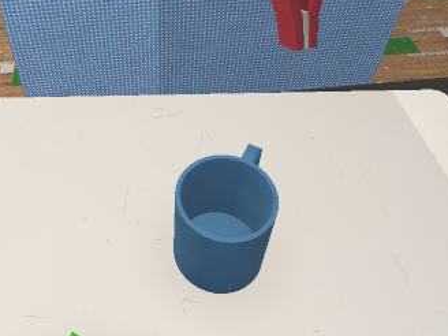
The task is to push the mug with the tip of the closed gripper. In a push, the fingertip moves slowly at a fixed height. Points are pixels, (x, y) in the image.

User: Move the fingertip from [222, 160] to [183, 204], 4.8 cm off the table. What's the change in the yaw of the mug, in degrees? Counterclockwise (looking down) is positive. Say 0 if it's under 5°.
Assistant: 46
